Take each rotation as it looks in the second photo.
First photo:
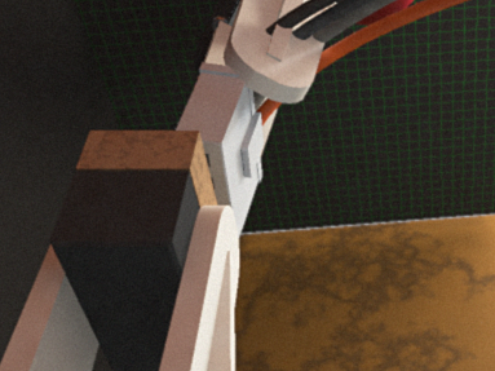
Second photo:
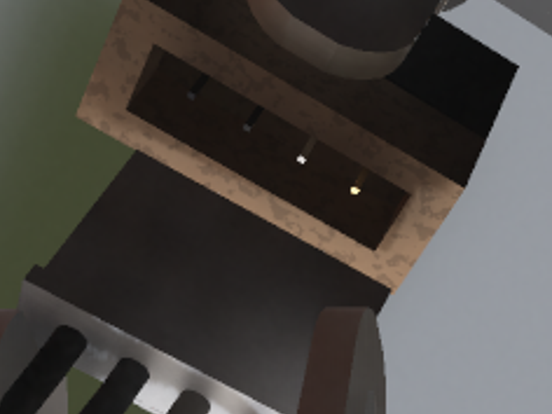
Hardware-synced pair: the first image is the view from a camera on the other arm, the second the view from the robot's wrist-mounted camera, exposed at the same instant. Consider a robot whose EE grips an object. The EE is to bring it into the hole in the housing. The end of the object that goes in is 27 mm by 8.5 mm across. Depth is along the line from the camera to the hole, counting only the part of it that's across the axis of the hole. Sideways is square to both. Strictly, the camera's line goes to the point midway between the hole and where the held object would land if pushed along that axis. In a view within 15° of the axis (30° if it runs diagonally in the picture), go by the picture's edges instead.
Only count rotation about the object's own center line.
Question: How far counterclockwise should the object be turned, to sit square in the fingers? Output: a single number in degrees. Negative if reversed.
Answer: 27
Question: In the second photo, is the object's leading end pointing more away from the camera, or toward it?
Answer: away
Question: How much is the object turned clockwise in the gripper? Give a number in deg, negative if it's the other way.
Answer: 27
